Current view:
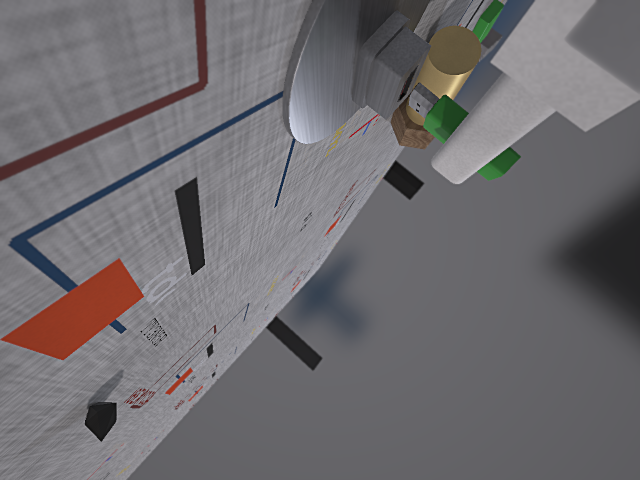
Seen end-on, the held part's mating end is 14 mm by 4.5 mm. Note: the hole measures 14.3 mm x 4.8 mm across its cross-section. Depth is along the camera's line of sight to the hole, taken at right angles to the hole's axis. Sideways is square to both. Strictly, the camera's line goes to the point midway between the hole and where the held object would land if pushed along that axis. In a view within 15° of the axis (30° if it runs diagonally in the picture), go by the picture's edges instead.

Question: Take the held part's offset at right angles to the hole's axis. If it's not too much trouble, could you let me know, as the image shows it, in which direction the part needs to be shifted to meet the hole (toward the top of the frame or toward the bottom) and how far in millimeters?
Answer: Toward the top of the frame, 1 mm
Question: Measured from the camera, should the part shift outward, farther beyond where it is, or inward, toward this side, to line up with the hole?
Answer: Inward
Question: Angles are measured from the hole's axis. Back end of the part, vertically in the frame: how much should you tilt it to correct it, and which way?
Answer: 2°, up
